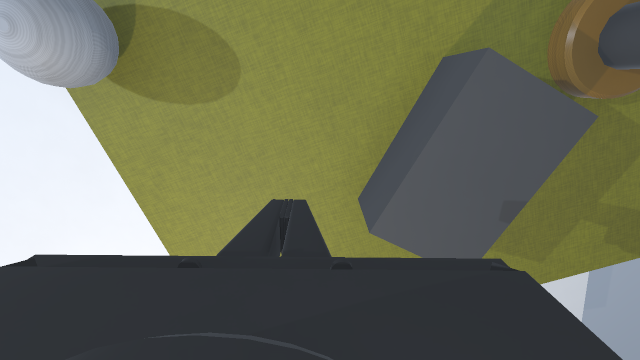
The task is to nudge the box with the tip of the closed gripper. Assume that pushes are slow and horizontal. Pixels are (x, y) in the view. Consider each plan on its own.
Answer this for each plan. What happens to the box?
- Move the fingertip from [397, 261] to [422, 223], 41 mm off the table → It slides along with almost no turn.
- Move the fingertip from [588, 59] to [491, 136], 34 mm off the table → It slides along with almost no turn.
